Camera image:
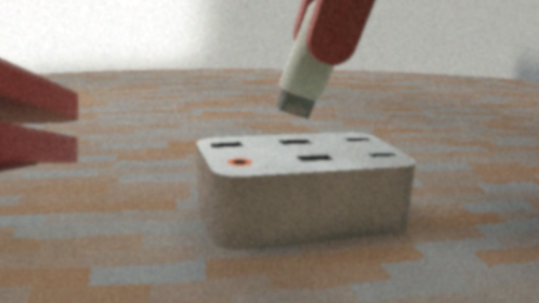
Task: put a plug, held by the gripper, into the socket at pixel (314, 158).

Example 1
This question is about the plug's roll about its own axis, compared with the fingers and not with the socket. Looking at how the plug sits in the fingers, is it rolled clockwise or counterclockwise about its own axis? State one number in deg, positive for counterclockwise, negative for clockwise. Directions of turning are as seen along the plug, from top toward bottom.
-3
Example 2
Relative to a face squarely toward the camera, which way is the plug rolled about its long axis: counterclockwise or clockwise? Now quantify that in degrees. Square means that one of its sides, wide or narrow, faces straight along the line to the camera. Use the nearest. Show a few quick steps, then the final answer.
Across its bottom, its midline runs from (277, 108) to (306, 117)
Square to the camera, that would run from (277, 106) to (307, 118)
So it's rolled about 20° counterclockwise
=> counterclockwise, 20°
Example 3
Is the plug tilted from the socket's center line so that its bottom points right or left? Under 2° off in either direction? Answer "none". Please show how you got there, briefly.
Bottom at (292, 112)
20 mm back along its center line: (309, 69)
If it were straight, that would be at (294, 65)
The difference has a component of 14.9 px right
At about 2.42 px/mm, that's 14.9 / 2.42 = 6.2 mm
Its top leans asin(6.2 / 20) = 18° that way, so its bottom points left
=> left
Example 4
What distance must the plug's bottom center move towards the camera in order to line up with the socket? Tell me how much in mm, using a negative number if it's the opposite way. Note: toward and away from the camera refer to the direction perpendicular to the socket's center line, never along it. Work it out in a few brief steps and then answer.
Bottom at (292, 112), socket at (314, 158)
Gap along the axis ≈ 17.0 mm
Pushed straight in, it lands at (290, 151)
Its miss has a component of 5.4 px away from the camera
Scale that way ≈ 0.68 px/mm
Offset = 5.4 / 0.68 = 7.9 mm
=> 7.9
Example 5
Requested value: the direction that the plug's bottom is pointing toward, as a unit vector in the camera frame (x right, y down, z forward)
[-0.35, 0.87, 0.34]
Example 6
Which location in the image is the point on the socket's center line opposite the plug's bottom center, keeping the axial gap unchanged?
(317, 118)
